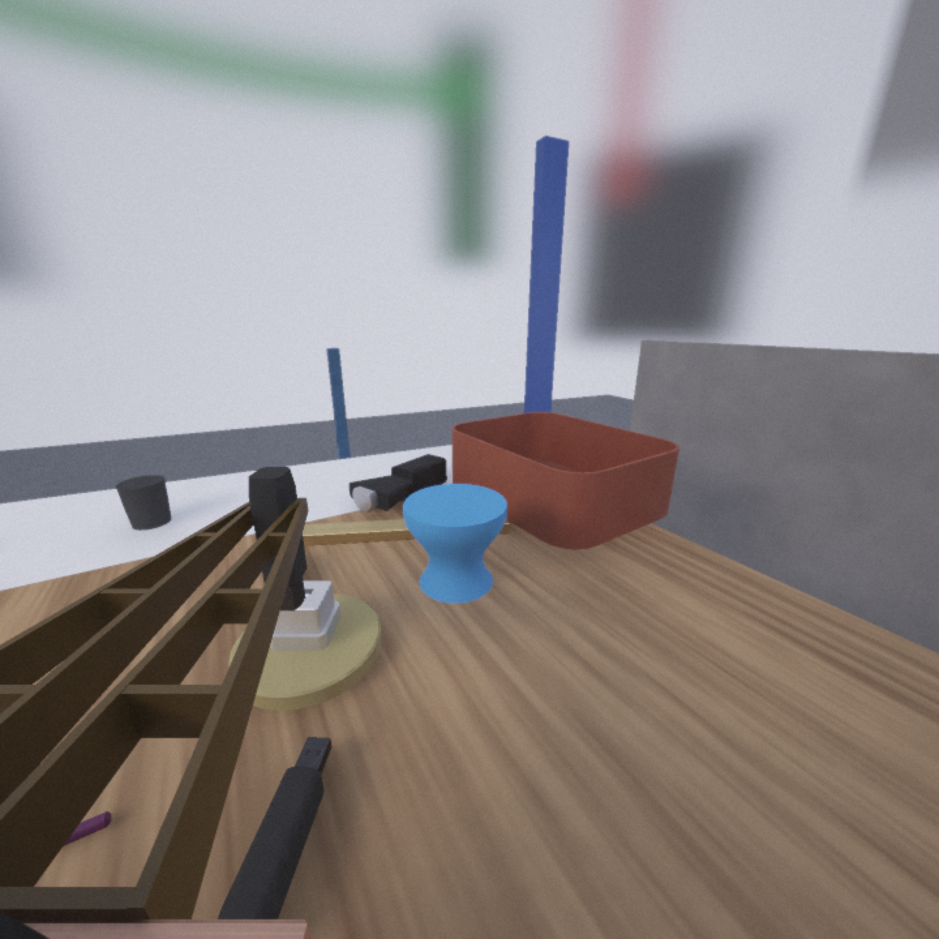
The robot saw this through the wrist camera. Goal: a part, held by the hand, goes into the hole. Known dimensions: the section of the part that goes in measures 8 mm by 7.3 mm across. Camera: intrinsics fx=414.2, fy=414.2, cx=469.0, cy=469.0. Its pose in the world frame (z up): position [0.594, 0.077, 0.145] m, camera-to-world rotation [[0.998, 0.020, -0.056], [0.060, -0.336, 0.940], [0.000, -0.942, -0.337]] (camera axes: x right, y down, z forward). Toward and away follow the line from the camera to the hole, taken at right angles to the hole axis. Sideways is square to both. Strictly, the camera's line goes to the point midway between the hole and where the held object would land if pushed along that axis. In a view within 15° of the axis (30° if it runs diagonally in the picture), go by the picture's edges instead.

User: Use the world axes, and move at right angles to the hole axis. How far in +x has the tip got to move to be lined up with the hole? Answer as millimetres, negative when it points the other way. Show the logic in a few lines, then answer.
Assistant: Move right ≈ 4.4 mm, along [0.87, 0.50, 0.00]
Move away from the camera ≈ 34.0 mm, along [-0.50, 0.87, 0.00]
x: 4.4 × 0.87 + 34.0 × -0.5 = -13.2 mm
So: -13.2

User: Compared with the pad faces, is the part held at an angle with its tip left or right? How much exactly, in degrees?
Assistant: 1° left

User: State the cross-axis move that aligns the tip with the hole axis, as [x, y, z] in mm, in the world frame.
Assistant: [-13.1, 31.7, 0.0]

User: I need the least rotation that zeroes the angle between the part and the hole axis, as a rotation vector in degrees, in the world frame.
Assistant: [0, -1, 0]

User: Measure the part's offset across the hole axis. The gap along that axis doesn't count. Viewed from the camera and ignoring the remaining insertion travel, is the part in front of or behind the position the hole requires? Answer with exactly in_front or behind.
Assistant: in_front

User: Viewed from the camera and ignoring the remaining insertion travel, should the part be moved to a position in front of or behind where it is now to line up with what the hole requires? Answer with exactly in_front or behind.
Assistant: behind

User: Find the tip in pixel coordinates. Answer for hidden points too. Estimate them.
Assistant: (291, 604)

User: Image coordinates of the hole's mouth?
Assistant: (301, 594)

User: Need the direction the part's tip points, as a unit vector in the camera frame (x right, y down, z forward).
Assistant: [-0.01, 0.94, 0.33]

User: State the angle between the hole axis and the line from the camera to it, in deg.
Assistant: 56

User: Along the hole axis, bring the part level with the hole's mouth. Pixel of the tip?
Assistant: (298, 647)
